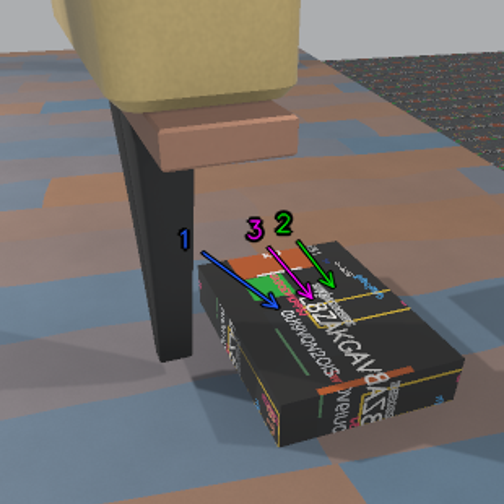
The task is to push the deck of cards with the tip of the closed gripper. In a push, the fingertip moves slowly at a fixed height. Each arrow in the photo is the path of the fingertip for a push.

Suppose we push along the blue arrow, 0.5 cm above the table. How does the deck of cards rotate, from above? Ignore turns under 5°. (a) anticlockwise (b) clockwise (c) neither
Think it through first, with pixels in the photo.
The push goes from (203, 252) to (277, 307).
In the photo, it goes mostly right.
The center of mass is at (312, 326). Projected to the push's height, it's at (312, 333).
The push's line passes through the center of mass.
Pushing right, through the center of mass, slides it with almost no turn.
Answer: c
